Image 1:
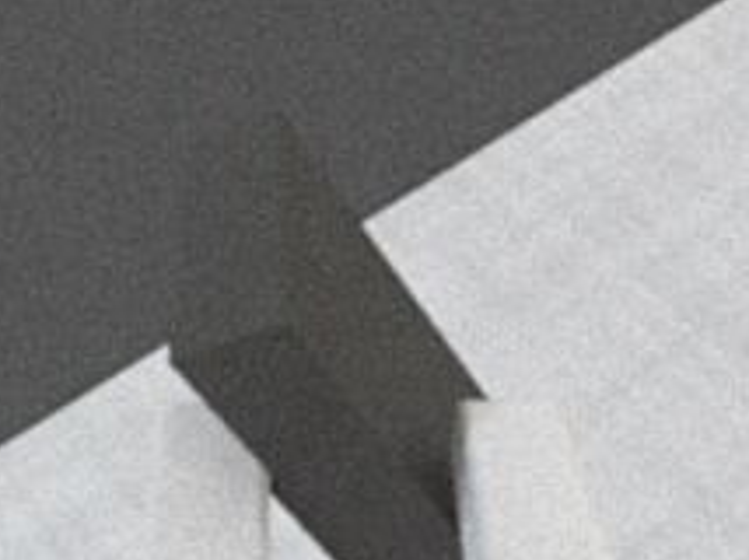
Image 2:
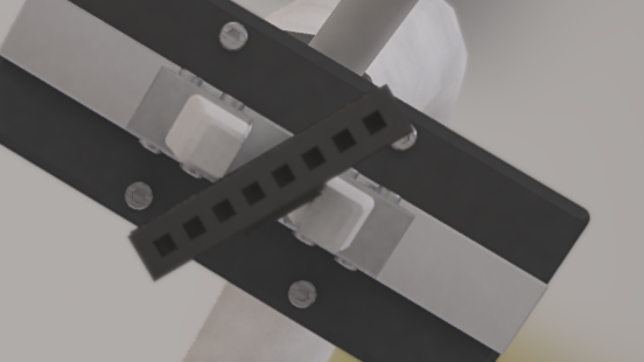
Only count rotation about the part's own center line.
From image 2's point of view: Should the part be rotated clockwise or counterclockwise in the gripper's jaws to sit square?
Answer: Counterclockwise

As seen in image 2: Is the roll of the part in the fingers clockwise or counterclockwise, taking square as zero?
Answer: Clockwise

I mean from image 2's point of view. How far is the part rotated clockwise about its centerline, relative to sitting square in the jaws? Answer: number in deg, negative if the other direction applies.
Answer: +29
